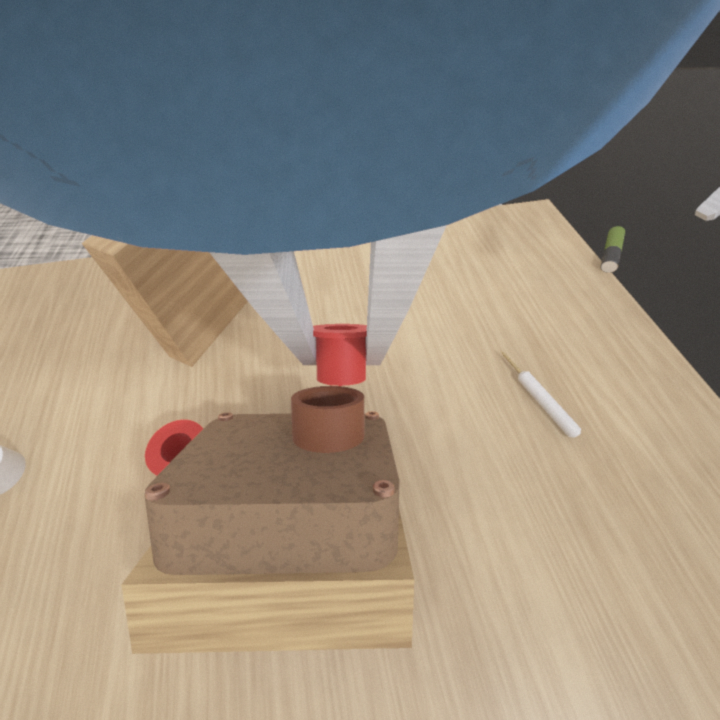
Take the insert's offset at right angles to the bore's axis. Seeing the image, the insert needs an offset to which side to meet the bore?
The left
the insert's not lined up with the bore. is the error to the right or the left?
to the right
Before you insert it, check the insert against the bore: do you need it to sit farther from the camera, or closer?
Closer
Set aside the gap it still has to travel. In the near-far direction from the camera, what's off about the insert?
It's too far from the camera.
